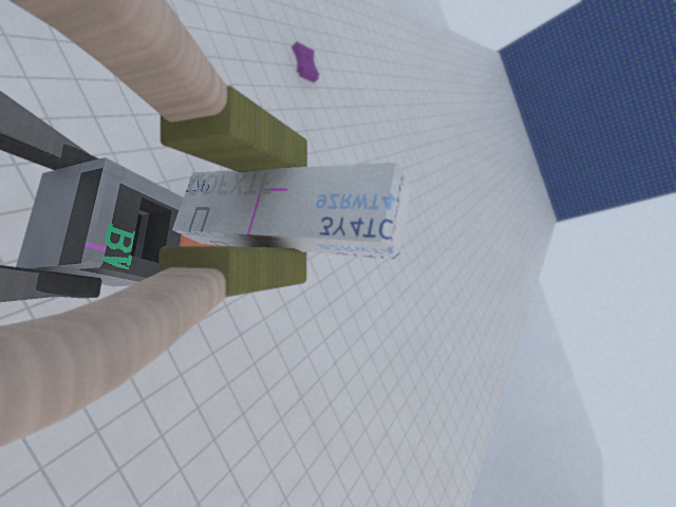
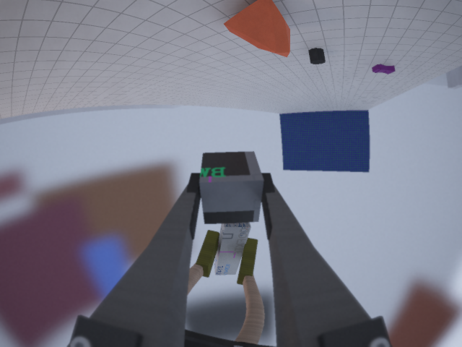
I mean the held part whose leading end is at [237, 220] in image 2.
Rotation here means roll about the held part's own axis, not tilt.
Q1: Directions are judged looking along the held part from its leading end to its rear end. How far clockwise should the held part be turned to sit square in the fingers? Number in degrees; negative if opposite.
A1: 19

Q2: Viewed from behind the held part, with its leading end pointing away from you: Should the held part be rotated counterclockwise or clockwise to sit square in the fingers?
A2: Counterclockwise
